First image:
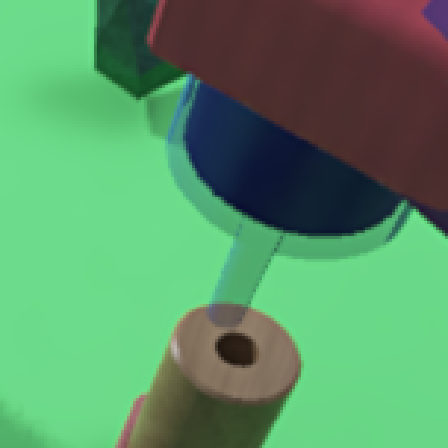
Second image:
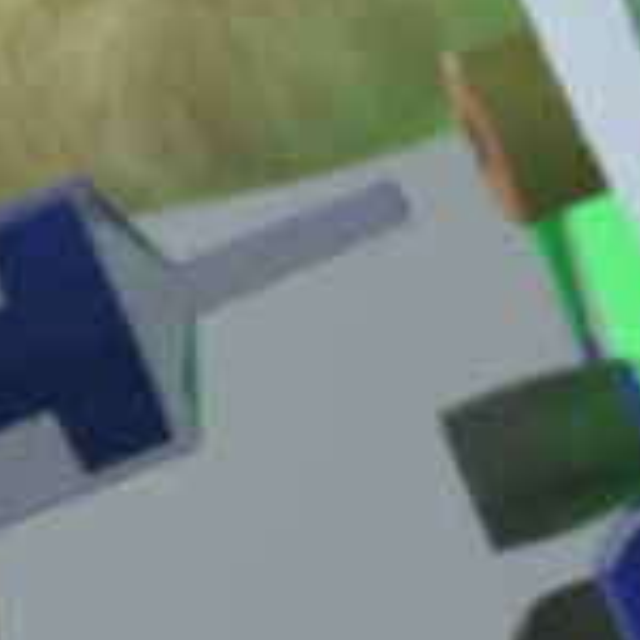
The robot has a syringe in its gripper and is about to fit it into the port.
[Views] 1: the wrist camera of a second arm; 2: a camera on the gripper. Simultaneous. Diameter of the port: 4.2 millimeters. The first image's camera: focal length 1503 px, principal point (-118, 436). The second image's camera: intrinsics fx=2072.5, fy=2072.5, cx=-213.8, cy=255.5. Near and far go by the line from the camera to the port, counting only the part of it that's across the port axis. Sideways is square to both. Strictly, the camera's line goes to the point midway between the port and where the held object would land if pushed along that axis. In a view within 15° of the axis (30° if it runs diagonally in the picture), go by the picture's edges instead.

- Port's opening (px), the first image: (237, 349)
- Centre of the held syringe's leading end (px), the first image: (224, 315)
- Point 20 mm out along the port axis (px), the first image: (310, 193)
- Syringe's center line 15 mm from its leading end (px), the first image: (277, 194)
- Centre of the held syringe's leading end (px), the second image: (401, 199)
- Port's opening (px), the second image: (479, 143)
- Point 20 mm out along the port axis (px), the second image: (181, 269)
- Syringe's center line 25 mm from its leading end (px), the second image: (44, 350)
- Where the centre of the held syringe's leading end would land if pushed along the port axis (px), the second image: (482, 165)
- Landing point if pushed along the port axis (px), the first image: (206, 354)

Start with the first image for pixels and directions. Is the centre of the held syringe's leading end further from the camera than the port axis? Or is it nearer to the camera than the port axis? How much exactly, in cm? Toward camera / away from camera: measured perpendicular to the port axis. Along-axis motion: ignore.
Nearer, 0.20 cm

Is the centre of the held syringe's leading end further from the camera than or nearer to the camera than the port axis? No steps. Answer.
Nearer

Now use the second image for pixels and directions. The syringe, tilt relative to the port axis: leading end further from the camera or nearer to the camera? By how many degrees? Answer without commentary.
0.0 deg

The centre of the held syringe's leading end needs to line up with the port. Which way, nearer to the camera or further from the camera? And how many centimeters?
Nearer, 0.28 cm
